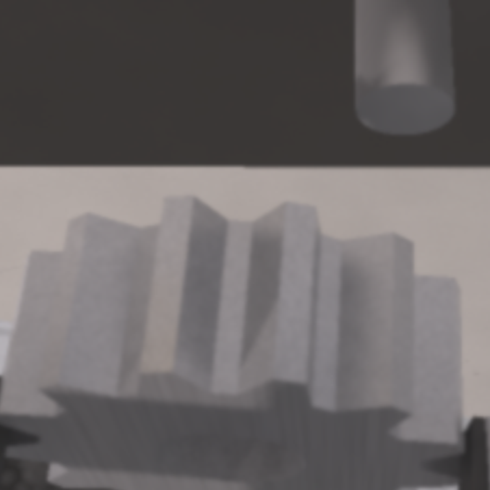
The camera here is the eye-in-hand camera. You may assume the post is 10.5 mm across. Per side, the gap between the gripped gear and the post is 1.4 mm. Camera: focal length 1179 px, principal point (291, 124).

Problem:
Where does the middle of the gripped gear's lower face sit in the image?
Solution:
(243, 303)
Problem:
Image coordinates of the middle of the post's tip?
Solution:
(405, 110)
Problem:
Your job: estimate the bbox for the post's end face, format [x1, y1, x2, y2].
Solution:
[356, 83, 454, 134]
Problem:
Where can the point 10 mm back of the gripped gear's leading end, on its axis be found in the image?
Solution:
(233, 406)
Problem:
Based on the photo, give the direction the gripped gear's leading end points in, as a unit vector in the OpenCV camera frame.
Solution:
[0.06, -0.84, 0.54]
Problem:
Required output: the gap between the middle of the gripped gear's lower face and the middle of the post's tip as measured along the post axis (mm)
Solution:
23.9
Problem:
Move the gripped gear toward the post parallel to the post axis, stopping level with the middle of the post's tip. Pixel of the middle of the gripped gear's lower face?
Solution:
(253, 87)
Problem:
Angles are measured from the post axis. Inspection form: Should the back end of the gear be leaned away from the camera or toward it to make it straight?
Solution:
The back end should be leaned 2.2° away from the camera.
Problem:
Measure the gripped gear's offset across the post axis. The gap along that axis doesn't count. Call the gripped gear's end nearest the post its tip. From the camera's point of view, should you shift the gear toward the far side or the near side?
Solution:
The far side
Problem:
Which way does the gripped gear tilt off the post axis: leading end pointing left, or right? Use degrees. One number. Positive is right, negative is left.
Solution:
2.0
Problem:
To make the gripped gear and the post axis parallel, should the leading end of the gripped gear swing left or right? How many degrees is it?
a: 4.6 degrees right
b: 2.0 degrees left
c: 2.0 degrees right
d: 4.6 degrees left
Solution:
b
